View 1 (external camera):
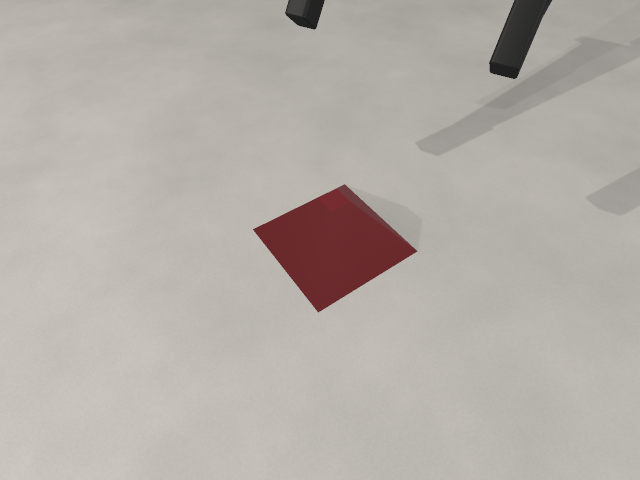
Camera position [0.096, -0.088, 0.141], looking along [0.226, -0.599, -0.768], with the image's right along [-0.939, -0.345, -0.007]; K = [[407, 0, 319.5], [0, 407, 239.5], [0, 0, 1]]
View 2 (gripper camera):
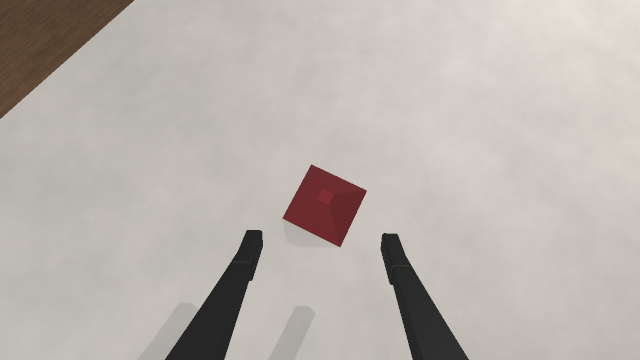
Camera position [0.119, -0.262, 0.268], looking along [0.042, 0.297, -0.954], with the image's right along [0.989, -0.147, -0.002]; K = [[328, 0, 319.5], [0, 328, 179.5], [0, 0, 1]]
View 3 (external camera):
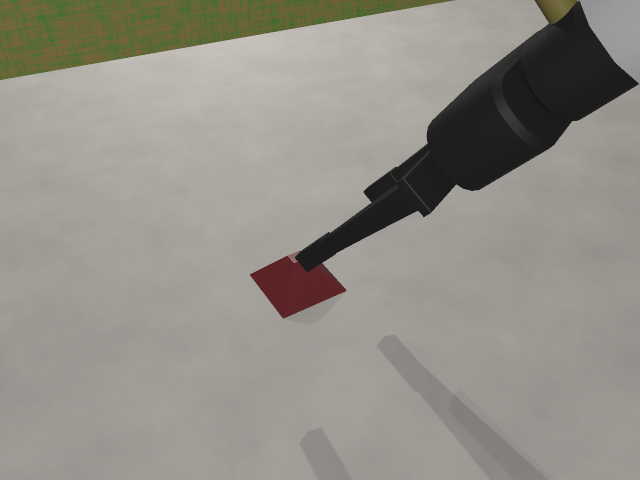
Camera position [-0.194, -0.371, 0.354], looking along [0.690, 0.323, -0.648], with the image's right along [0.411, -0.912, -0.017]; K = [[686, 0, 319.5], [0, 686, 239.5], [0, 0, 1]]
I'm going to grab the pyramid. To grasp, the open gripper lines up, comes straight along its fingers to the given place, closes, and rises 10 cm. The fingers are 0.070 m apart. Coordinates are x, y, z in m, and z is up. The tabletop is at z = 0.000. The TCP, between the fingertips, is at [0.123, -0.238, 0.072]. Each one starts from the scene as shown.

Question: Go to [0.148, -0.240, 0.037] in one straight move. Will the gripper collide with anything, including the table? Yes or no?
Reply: No

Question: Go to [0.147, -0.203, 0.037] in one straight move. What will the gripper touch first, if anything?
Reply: Nothing
